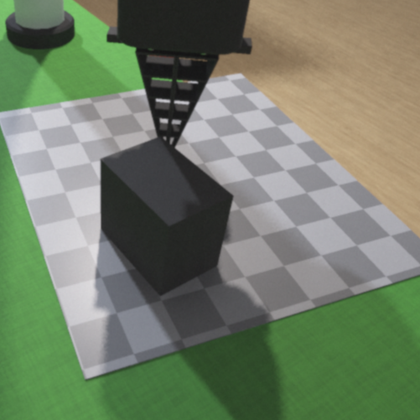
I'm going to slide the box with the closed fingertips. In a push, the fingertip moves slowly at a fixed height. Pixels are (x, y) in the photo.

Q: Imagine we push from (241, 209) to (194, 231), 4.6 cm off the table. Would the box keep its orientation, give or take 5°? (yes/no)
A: no

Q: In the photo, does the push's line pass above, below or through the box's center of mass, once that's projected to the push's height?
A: Below it

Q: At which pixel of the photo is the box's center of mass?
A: (160, 213)
